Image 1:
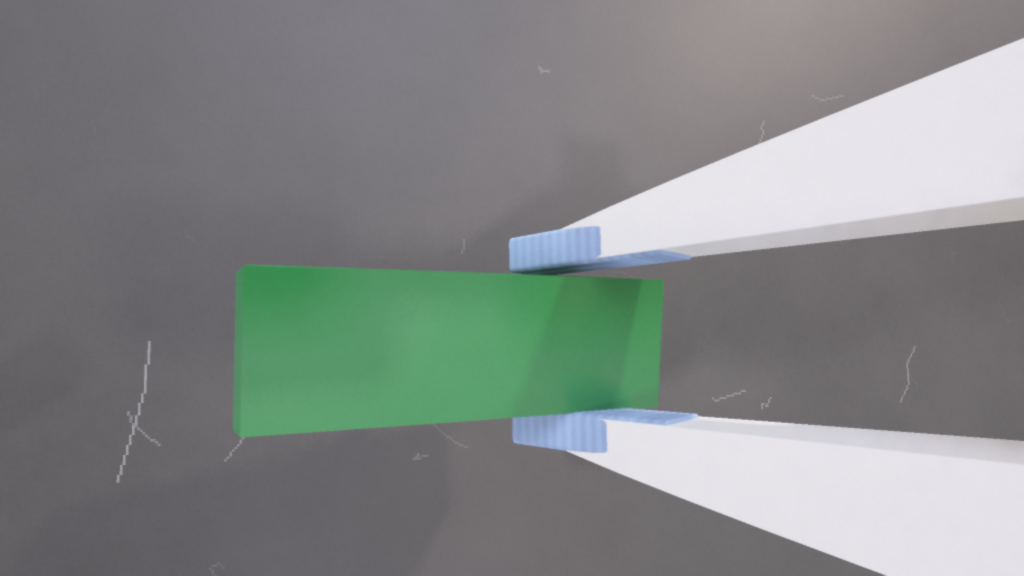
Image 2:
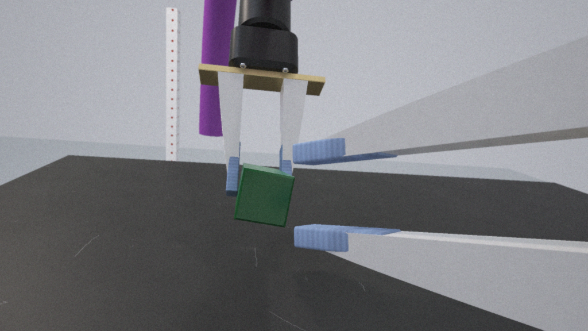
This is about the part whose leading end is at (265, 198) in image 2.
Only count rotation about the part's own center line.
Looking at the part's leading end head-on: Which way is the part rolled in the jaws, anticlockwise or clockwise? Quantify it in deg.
Clockwise, 8 degrees

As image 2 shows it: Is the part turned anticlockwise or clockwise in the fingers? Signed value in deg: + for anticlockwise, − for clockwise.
-8
